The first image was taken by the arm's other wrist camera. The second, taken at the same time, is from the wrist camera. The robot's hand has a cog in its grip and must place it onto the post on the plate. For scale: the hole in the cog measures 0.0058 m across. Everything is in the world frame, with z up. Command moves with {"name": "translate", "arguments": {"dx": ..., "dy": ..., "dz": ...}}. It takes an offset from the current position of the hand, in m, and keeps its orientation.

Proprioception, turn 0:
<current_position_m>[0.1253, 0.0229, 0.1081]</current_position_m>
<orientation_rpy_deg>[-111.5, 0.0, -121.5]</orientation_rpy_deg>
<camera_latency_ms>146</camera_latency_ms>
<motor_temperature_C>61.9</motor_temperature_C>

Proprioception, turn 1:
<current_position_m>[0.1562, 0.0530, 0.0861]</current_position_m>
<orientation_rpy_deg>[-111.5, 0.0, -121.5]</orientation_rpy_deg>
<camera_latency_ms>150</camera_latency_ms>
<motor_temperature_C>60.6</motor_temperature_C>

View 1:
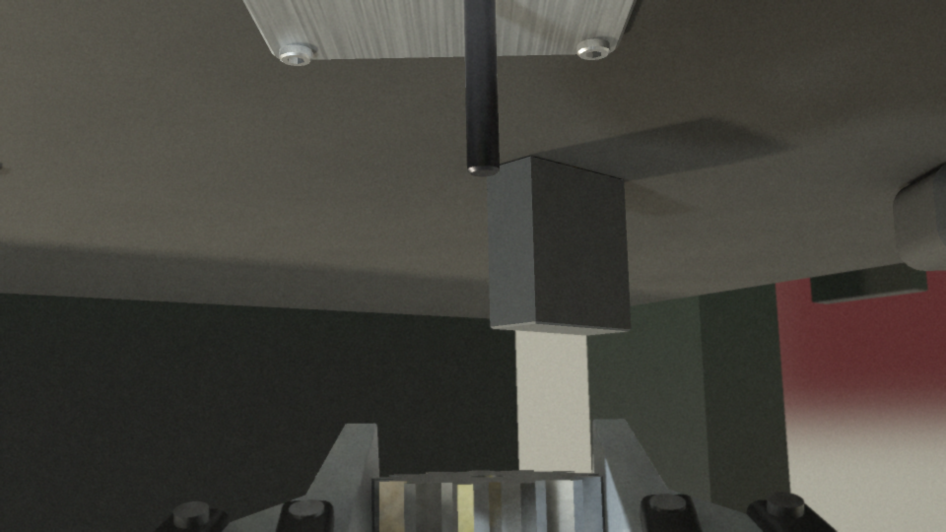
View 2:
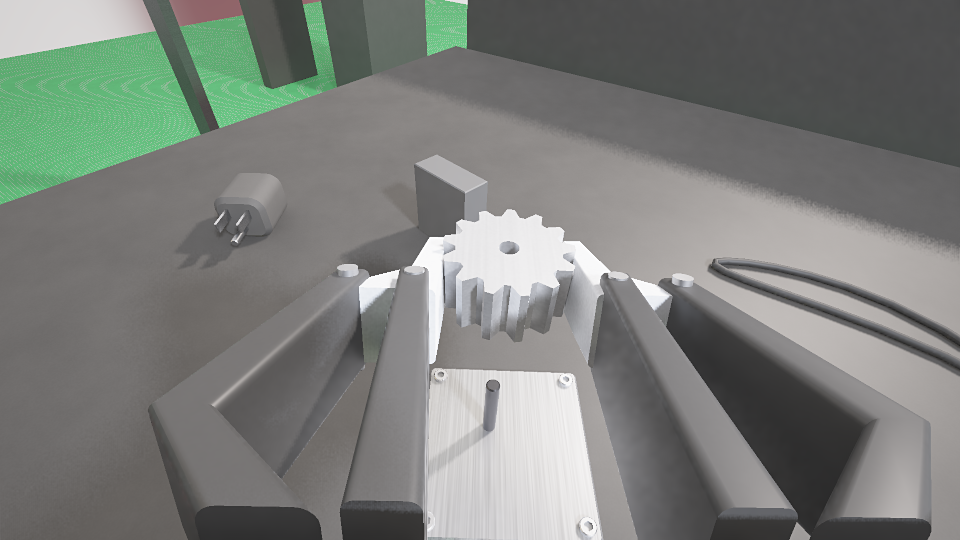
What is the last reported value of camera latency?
150 ms
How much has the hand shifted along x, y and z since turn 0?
[0.0309, 0.0301, -0.0220]
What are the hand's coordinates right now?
[0.1562, 0.0530, 0.0861]
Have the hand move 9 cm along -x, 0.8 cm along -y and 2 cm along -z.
{"name": "translate", "arguments": {"dx": -0.0900, "dy": -0.0080, "dz": -0.0200}}
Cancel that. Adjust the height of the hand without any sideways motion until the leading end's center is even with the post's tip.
{"name": "translate", "arguments": {"dx": 0.0000, "dy": 0.0000, "dz": -0.0498}}
